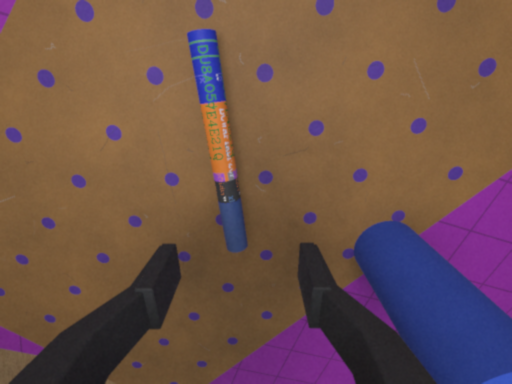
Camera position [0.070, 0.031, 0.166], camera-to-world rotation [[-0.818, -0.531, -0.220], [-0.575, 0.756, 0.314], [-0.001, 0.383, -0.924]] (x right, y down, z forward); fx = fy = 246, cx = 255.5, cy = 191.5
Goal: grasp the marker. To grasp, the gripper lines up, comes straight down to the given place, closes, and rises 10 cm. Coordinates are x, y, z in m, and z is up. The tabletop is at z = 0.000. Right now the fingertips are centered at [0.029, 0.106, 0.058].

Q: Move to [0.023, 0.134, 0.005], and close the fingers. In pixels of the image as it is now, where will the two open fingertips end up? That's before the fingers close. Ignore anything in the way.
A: [188, 244] and [270, 243]

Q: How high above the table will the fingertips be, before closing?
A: 0.005 m

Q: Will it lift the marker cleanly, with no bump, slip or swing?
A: Yes.

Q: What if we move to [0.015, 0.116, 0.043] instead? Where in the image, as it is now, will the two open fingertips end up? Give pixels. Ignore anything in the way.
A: [197, 266] and [301, 265]

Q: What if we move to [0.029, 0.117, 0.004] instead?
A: [193, 224] and [278, 223]
